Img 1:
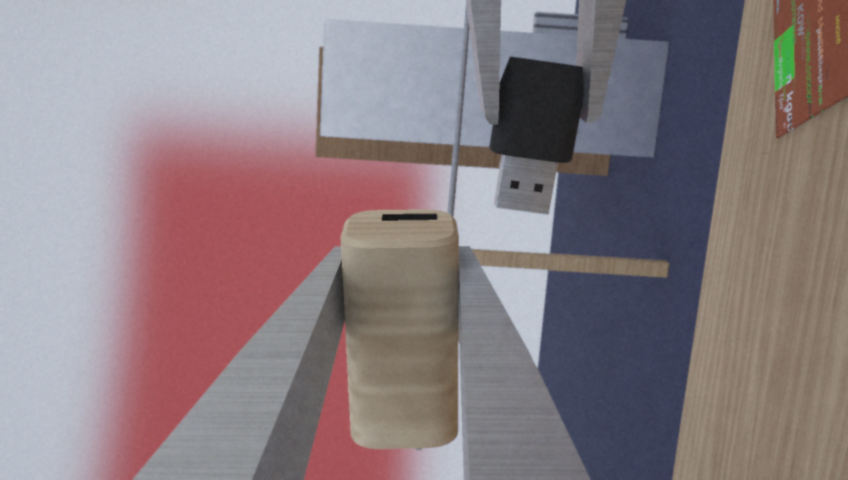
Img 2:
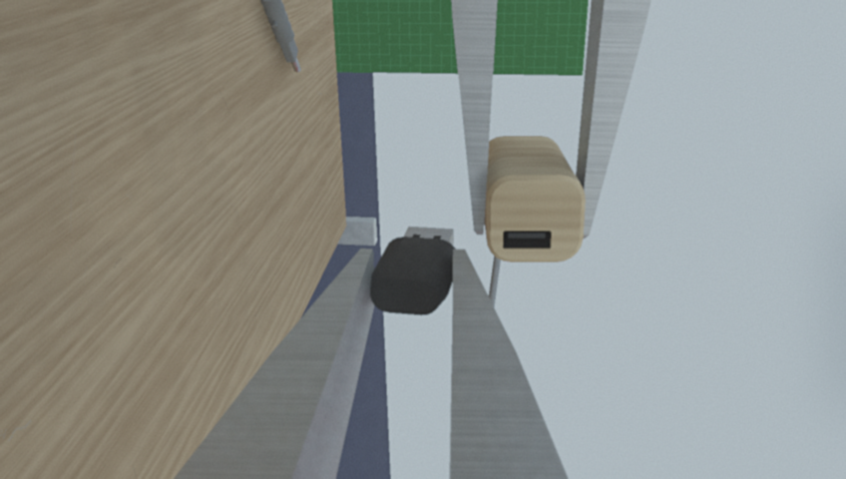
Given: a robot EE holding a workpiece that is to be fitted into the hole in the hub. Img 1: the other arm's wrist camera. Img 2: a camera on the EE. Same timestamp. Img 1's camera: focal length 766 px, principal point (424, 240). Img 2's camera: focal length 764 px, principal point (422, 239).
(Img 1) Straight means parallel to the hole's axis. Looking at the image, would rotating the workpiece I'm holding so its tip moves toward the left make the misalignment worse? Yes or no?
Yes
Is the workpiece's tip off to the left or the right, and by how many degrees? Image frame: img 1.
The left, 8°
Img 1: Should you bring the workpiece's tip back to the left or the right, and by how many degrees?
The right, 8°
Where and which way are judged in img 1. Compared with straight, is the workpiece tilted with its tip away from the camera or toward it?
It's tilted with its tip toward the camera.
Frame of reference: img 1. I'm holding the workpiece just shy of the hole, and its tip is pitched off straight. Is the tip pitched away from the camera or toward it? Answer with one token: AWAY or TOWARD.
TOWARD
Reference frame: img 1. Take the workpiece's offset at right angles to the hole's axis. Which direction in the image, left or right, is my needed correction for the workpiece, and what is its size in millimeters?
Left, 25.0 mm
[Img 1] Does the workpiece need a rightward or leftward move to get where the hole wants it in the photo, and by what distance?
Leftward, 25.0 mm
